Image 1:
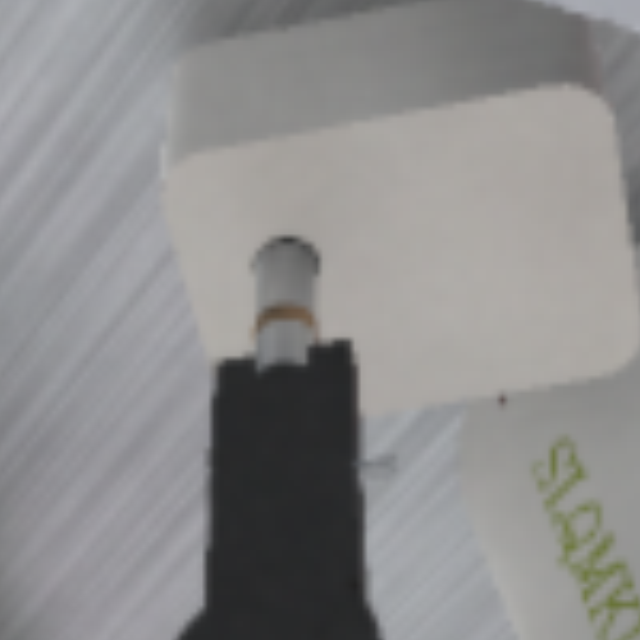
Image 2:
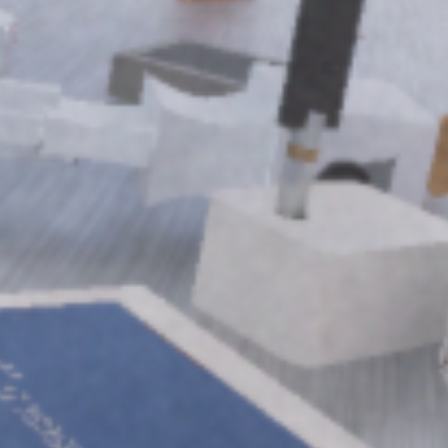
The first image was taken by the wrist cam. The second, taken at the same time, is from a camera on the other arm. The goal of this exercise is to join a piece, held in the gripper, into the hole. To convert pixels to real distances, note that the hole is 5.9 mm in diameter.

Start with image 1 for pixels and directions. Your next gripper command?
It's lined up and straight, so push it straight in.
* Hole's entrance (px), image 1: (287, 265)
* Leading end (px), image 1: (286, 266)
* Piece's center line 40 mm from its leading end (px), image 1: (286, 566)
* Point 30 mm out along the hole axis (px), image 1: (287, 480)
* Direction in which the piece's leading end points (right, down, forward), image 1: [-0.01, -0.64, 0.77]
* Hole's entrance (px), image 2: (290, 213)
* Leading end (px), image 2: (290, 212)
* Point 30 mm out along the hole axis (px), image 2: (325, 37)
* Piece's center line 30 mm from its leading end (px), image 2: (325, 36)
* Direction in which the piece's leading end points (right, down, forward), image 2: [-0.17, 0.96, 0.24]
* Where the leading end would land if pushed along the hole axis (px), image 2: (289, 213)
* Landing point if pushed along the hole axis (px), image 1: (286, 265)
